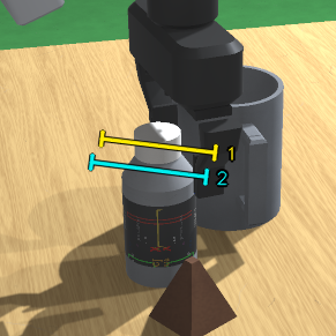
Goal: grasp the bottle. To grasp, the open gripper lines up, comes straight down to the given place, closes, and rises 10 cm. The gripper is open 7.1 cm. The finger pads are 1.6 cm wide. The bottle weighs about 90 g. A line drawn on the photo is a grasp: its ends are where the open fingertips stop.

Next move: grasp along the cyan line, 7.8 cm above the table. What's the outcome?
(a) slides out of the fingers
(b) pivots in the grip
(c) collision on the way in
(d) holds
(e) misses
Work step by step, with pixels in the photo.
Open fingertips: (91, 162) and (206, 176)
Way in: clear.
The fingers overlap it by 1.7 cm from their tips.
They meet a corner or a slope.
That's too steep for friction to hold.
Answer: a
